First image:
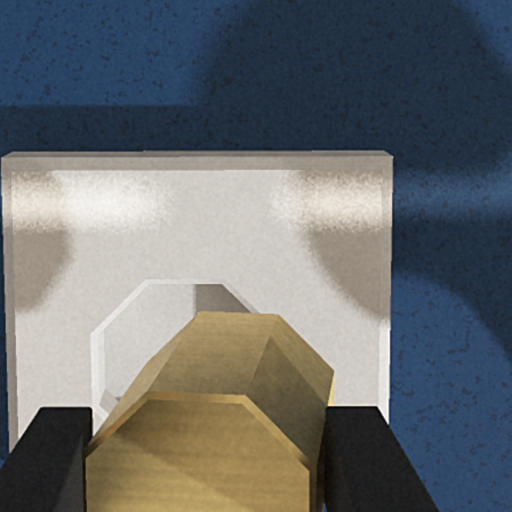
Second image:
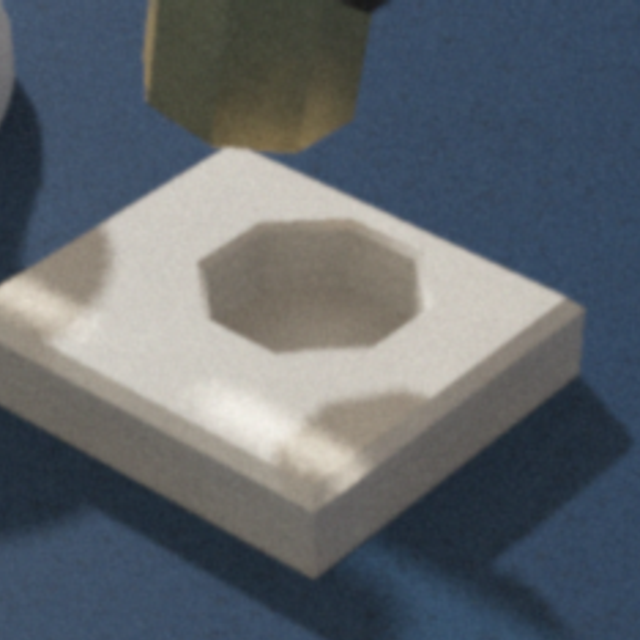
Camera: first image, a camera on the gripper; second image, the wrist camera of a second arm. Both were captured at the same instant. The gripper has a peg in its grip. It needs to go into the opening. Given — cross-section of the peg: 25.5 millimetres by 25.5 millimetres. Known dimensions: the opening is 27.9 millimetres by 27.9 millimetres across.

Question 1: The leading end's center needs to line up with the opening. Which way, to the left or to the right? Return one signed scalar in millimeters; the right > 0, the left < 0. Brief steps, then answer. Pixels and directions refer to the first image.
Leading end at (240, 402), opening at (185, 371)
Gap along the axis ≈ 26.1 mm
Pushed straight in, it lands at (237, 352)
Its miss has a component of 51.1 px to the right
Scale that way ≈ 6.32 px/mm
Offset = 51.1 / 6.32 = 8.1 mm
=> -8.1
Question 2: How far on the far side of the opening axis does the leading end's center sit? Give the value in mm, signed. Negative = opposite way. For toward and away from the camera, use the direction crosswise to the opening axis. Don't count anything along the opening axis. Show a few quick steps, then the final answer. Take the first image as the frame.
The first image: leading end at (240, 402), opening at (185, 371)
The second image: leading end at (247, 91), opening at (314, 283)
Let g be the gap along the axis, d the offset away from the first image's camera, and s the offset to the right in the first image
s ≈ 8.1 mm
In the first image it looks 3.3 mm out along the axis: 0.28 g + 0.96 d - 0.08 s = 3.3
In the second image it looks 23.2 mm out along the axis: 0.83 g + 0.42 d + 0.38 s = 23.2
Solving: g = 26.0 mm, d = -3.5 mm
=> -3.5
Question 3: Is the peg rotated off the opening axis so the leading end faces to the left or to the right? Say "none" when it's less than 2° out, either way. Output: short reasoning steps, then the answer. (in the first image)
Leading end at (240, 402)
30 mm back along its center line: (203, 492)
If it were straight, that would be at (244, 485)
The difference has a component of 41.1 px to the left
At about 9.06 px/mm, that's 41.1 / 9.06 = 4.5 mm
Its rear end leans asin(4.5 / 30) = 9° that way, so its leading end points to the right
=> right
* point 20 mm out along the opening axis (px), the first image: (181, 410)
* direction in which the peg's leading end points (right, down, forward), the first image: [0.15, -0.17, 0.97]
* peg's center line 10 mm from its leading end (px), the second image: (257, 20)
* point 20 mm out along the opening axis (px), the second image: (314, 147)
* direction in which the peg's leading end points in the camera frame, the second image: [-0.15, 0.64, 0.75]
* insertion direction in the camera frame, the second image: [-0.01, 0.70, 0.71]
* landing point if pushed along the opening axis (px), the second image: (250, 270)
